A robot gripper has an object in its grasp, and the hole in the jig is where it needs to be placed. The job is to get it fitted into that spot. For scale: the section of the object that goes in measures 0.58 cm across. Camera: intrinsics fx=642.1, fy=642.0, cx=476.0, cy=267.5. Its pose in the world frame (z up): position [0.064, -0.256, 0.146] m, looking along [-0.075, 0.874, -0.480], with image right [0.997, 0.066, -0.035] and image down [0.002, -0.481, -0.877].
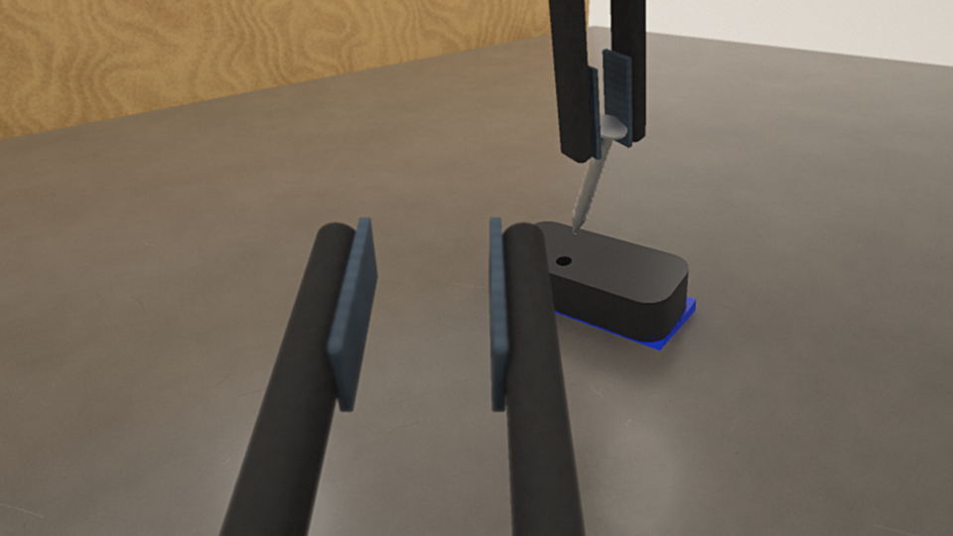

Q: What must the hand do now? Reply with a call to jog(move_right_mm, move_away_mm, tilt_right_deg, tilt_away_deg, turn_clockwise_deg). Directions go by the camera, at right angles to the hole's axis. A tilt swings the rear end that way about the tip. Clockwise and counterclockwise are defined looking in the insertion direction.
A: jog(-4.8, -0.5, -16, 10, 0)
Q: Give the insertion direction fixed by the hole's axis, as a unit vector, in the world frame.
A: [0.10, 0.15, -0.98]
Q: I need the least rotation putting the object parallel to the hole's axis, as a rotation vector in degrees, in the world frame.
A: [-10, -15, -3]
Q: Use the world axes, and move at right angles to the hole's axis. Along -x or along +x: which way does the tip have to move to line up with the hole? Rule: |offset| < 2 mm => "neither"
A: -x
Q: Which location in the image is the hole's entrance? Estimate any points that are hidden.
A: (563, 261)
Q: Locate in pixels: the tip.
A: (574, 233)
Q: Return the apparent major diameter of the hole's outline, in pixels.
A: 16
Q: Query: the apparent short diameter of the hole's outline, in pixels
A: 10
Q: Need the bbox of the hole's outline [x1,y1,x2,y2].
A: [555, 256, 571, 265]
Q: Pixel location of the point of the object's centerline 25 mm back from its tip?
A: (589, 185)
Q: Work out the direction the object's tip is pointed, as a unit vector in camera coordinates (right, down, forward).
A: [-0.12, 0.66, 0.74]
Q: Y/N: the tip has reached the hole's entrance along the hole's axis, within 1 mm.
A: no
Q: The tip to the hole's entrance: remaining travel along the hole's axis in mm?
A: 12.8 mm
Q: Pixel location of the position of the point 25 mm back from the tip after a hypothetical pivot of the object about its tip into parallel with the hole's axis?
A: (570, 178)
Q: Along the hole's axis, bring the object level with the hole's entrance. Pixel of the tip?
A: (575, 259)
